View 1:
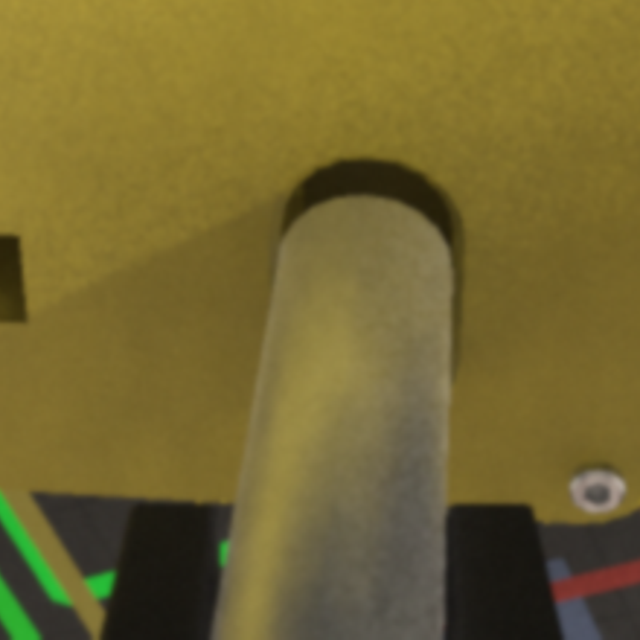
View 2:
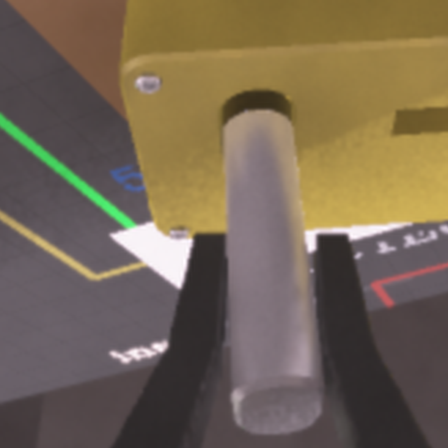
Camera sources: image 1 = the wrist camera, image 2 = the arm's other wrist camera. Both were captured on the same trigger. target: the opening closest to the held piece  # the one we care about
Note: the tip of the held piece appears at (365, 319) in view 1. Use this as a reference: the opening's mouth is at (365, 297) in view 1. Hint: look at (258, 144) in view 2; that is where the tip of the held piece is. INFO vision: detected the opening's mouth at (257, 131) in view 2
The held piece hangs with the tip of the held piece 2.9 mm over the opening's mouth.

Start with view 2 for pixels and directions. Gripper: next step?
It's lined up and straight, so guide it straight in.
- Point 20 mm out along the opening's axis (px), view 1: (347, 482)
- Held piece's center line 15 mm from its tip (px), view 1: (351, 459)
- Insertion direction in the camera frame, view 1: [0.08, -0.43, 0.90]
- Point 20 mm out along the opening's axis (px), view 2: (265, 226)
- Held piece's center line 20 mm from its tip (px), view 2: (265, 242)
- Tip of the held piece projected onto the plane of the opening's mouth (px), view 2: (257, 132)
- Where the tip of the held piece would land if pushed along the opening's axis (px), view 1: (367, 296)
